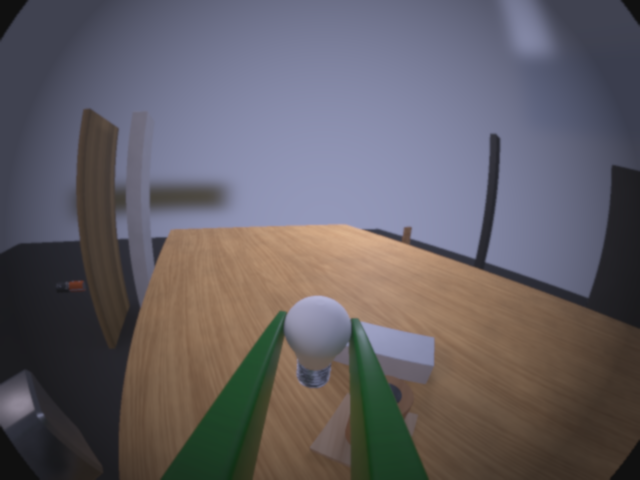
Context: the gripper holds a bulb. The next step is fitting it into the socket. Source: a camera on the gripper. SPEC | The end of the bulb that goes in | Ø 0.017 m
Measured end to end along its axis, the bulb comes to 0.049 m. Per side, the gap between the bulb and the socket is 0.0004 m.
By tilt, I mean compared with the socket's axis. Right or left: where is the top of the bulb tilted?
right
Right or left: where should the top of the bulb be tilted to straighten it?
left
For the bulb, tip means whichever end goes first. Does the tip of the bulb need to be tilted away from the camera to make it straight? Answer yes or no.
no
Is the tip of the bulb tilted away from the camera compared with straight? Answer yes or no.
yes
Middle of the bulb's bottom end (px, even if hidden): [312, 376]
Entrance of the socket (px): [385, 394]
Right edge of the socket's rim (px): [402, 395]
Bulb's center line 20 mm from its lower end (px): [315, 352]
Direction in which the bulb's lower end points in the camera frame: [-0.09, 0.95, 0.31]
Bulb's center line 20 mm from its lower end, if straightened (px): [315, 348]
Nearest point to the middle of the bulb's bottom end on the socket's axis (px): [387, 388]
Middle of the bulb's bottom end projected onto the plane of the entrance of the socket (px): [312, 382]
